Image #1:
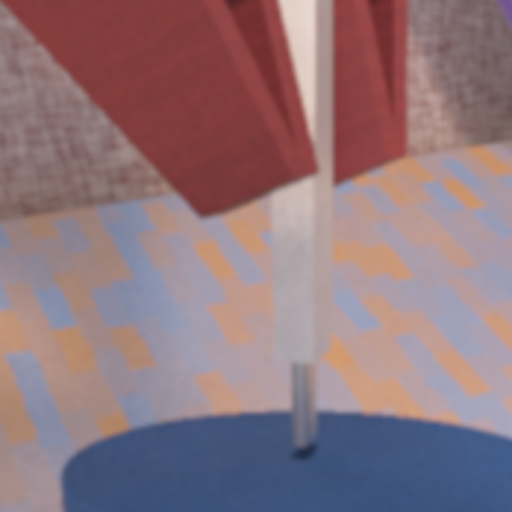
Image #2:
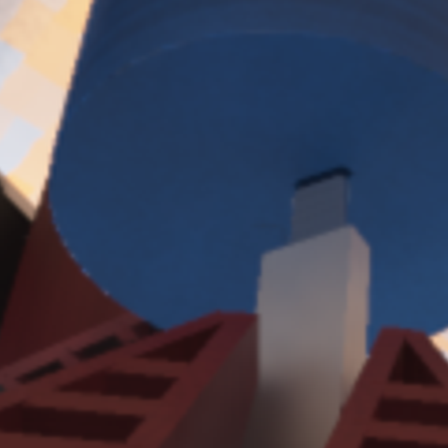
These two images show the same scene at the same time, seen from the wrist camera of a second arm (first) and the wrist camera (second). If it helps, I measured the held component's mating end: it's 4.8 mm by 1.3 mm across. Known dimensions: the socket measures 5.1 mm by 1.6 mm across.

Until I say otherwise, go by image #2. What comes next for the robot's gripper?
It's lined up and straight, so slide it straight in.

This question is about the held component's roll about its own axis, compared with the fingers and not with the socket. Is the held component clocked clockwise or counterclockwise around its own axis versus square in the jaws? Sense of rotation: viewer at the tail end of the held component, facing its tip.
Counterclockwise
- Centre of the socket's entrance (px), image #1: (304, 451)
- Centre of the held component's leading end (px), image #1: (304, 440)
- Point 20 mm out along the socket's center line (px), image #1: (303, 197)
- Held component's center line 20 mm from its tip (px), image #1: (303, 183)
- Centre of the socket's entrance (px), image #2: (323, 179)
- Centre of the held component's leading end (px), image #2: (321, 187)
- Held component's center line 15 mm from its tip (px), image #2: (310, 330)
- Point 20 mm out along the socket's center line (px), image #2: (306, 373)
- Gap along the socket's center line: 1 mm
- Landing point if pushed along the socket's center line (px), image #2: (322, 179)
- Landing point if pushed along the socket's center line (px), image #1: (304, 451)
